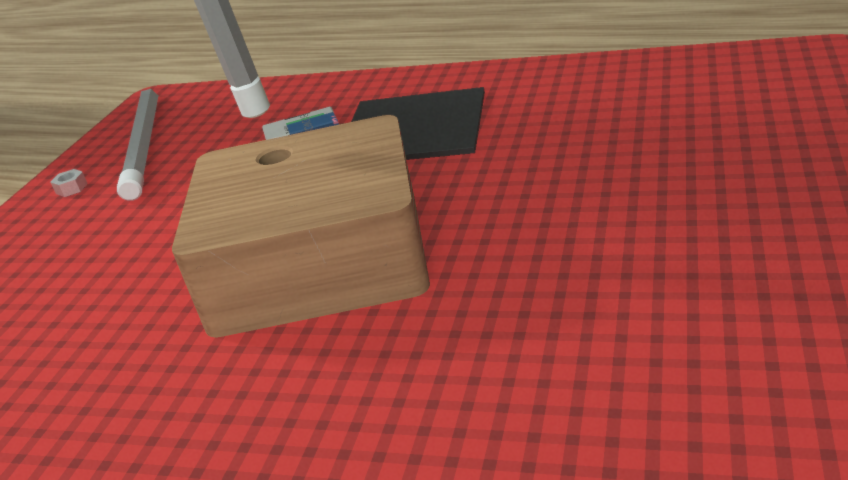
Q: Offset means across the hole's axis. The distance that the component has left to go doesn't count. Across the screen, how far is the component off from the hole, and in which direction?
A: 1.3 mm to the left

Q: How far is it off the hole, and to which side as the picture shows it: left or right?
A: 1.3 mm to the left

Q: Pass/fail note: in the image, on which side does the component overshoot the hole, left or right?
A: Left

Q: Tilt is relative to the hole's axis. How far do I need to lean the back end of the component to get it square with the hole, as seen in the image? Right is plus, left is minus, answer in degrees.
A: 4.5°

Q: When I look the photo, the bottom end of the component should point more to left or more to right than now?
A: left

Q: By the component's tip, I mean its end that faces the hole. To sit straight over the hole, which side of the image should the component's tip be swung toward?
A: Left
